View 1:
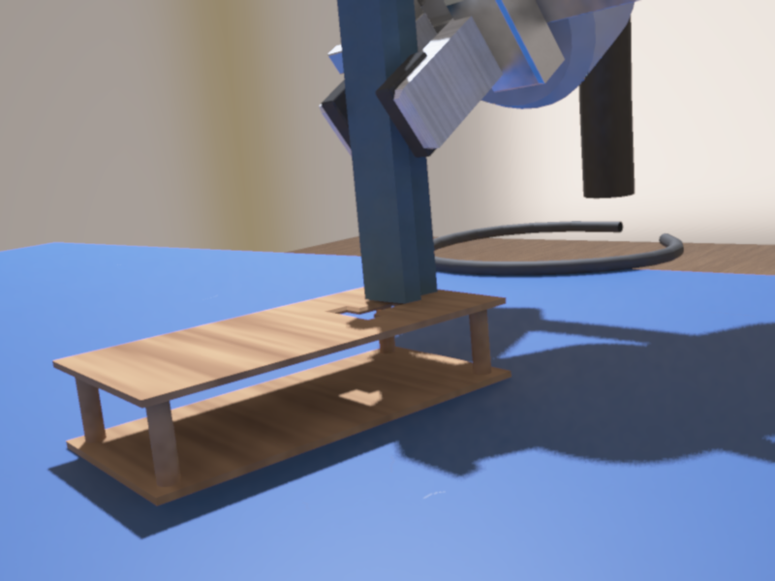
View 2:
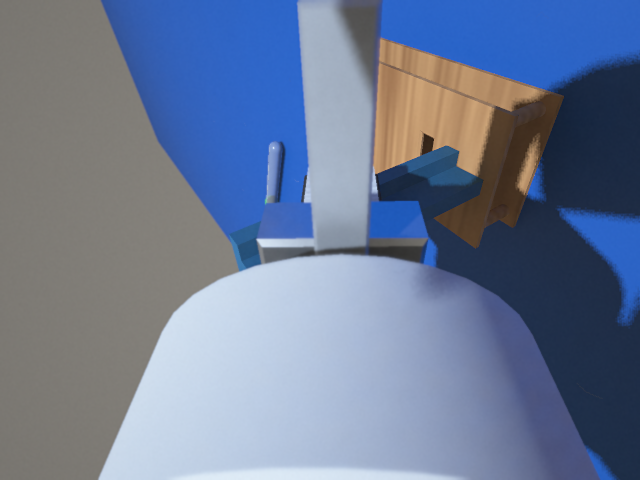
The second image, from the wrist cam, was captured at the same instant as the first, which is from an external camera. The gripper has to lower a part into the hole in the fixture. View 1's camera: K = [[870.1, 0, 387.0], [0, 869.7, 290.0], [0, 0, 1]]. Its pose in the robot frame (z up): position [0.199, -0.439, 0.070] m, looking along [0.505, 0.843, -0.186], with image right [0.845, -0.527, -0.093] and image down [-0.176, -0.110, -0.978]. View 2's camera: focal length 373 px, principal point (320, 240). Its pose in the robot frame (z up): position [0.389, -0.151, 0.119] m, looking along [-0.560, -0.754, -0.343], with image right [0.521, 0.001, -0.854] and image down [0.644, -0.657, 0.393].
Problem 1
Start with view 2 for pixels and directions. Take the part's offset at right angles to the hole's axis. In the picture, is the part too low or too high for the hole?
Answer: It's too low in the picture.

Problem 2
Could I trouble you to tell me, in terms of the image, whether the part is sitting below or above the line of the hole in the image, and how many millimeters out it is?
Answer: Below, 8 mm

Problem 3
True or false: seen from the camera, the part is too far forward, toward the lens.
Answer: True

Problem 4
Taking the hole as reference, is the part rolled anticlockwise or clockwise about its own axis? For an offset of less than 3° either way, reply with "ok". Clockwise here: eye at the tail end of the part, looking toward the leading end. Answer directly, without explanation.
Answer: ok

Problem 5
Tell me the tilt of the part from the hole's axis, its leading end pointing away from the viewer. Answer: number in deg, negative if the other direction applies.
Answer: 2

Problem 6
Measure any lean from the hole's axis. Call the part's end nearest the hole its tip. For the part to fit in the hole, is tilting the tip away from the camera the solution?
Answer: No
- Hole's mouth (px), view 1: (374, 308)
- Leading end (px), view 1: (408, 296)
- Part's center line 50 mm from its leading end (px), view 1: (392, 116)
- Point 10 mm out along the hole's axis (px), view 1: (370, 271)
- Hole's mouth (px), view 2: (434, 163)
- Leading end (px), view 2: (461, 176)
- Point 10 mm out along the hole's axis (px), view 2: (414, 172)
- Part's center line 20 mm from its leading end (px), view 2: (419, 196)
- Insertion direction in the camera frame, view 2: [0.85, -0.39, 0.34]
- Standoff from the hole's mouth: 0 mm
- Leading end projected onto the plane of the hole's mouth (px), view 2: (462, 176)
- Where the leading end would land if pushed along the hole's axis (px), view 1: (408, 297)

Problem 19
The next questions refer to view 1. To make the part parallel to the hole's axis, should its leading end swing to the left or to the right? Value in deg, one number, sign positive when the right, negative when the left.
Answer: 0

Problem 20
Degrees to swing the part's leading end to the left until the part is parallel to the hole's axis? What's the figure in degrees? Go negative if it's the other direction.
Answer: 0
